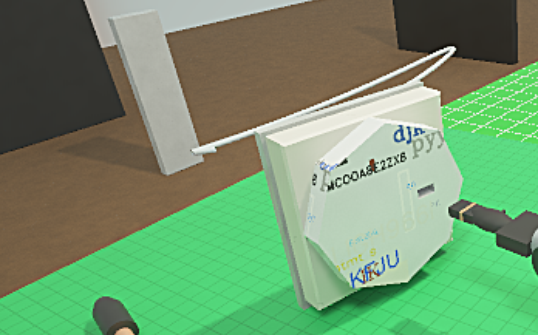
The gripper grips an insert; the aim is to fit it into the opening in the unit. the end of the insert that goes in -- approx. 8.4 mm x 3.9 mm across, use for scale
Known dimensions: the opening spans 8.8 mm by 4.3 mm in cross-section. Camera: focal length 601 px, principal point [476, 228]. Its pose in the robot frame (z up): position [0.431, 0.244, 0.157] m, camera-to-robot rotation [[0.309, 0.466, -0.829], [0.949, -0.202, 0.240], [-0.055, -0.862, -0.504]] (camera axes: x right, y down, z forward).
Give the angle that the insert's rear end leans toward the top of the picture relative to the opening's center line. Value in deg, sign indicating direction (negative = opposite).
+4

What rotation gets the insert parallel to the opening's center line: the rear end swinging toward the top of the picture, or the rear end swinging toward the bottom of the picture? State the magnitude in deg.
down, 4°

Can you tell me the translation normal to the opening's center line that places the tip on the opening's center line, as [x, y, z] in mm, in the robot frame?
[-1.5, 3.0, -1.5]

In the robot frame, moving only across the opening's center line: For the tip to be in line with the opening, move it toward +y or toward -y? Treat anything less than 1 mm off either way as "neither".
+y

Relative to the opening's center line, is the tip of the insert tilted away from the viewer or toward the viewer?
toward

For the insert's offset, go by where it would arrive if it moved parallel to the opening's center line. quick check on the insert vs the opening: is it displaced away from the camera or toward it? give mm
toward the camera, 3.6 mm

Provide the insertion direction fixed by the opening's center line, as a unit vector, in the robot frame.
[-0.90, -0.43, 0.00]
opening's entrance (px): [426, 191]
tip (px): [455, 207]
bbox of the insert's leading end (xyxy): [447, 198, 462, 215]
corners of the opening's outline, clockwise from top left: [417, 190], [433, 182], [434, 192], [418, 199]
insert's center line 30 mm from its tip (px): [516, 229]
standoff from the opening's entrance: 22.3 mm
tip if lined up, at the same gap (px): [461, 207]
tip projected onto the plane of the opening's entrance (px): [419, 190]
